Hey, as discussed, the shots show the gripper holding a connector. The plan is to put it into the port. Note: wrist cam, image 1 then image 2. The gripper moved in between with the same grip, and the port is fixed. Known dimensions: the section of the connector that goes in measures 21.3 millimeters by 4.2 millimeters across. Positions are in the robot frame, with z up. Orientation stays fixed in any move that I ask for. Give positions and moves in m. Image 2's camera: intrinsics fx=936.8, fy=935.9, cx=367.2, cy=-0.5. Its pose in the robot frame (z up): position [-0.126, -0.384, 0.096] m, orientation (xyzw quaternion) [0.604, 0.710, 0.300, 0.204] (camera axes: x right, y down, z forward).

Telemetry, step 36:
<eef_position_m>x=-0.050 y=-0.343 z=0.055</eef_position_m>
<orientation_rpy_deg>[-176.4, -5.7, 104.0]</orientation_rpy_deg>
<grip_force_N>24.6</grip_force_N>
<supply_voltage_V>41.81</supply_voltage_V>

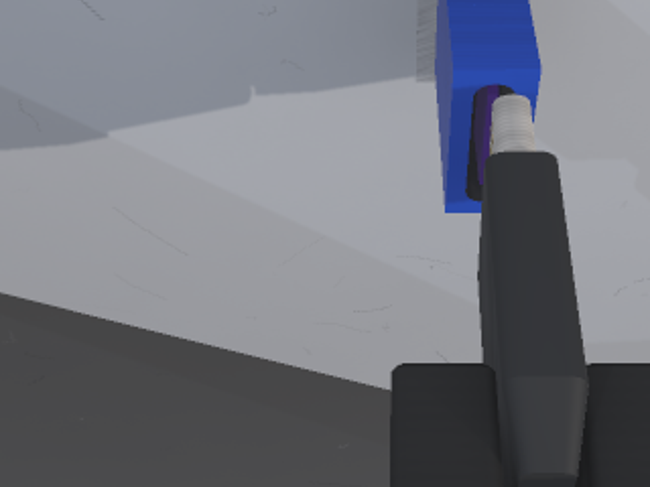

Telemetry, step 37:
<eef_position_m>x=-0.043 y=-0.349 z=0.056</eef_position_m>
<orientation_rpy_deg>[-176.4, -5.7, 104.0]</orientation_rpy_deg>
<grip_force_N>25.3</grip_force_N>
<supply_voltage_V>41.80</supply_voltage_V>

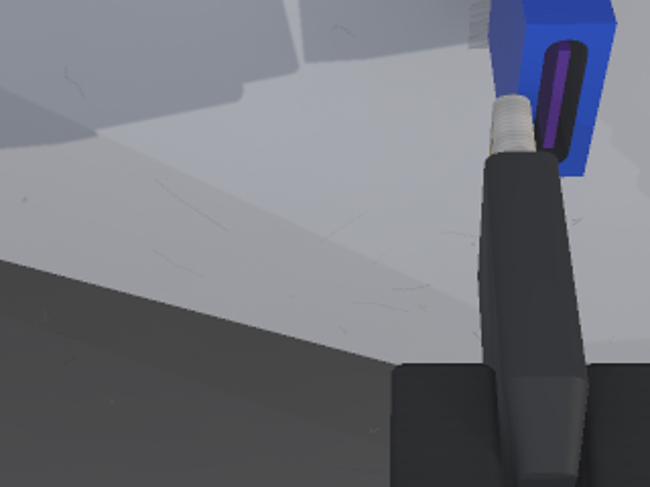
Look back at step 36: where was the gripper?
x=-0.050 y=-0.343 z=0.055
